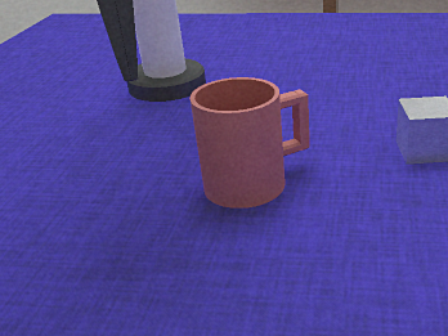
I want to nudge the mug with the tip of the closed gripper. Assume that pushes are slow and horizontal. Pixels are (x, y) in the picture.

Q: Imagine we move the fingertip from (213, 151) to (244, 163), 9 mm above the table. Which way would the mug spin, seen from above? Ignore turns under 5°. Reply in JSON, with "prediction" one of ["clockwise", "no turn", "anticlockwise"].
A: {"prediction": "clockwise"}
